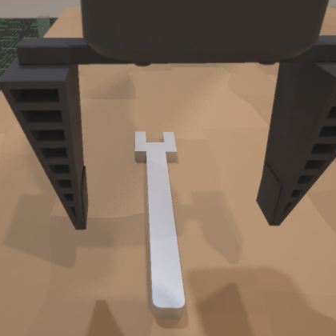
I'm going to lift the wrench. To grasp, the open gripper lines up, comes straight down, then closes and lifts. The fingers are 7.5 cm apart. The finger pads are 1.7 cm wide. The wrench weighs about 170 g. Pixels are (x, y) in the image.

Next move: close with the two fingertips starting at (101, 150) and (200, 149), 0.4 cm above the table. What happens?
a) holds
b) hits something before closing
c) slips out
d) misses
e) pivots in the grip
a
